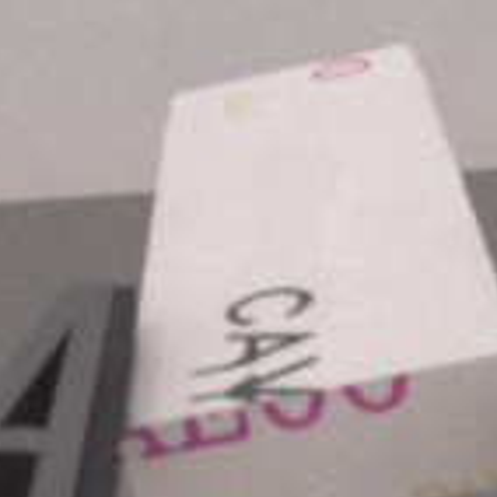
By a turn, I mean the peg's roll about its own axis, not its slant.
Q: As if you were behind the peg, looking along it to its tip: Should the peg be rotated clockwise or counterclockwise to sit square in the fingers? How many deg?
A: Clockwise, 16°
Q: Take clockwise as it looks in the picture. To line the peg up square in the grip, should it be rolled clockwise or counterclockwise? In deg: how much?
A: Clockwise, 16°
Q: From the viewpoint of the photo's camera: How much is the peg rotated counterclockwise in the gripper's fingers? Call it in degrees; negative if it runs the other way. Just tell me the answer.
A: 16
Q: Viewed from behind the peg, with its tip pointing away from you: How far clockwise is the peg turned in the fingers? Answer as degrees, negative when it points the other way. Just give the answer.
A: -16
